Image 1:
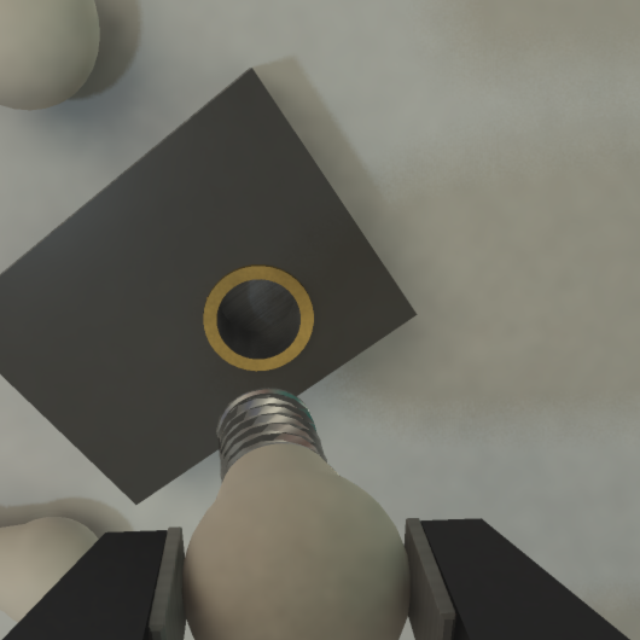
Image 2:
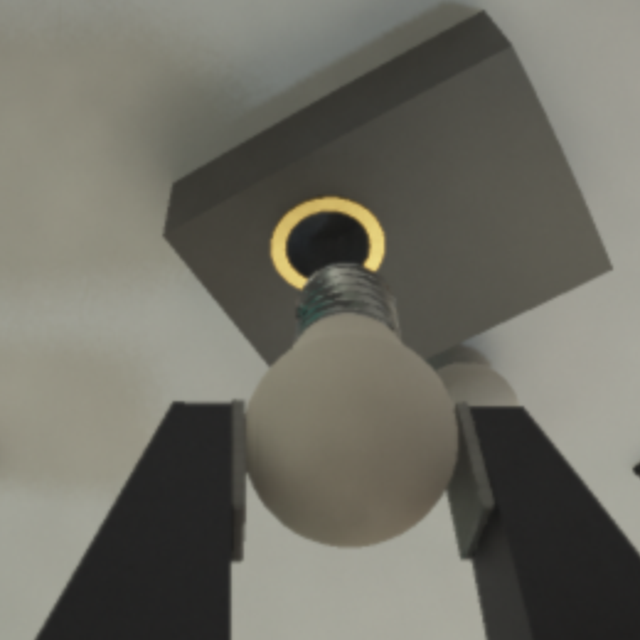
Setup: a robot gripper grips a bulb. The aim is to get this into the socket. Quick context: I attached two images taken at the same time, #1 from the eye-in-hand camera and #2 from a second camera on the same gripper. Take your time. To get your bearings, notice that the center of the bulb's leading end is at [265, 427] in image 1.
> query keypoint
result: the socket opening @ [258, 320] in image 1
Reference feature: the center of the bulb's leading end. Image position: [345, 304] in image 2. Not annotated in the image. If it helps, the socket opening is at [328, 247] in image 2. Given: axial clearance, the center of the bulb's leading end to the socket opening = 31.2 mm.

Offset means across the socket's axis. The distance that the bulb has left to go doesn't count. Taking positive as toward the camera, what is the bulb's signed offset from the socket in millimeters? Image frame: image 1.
-8 mm

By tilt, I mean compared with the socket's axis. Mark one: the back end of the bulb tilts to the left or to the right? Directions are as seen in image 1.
right

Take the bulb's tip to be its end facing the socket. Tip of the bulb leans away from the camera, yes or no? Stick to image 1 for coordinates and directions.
No
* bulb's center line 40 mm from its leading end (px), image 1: [301, 608]
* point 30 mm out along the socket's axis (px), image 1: [264, 380]
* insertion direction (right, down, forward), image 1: [-0.06, -0.45, 0.89]
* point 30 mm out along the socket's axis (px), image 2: [338, 339]
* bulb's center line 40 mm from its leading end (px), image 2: [350, 461]
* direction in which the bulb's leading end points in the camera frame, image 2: [0.10, -0.53, 0.84]
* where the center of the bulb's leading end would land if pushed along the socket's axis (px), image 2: [333, 212]
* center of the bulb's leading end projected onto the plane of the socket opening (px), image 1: [259, 357]
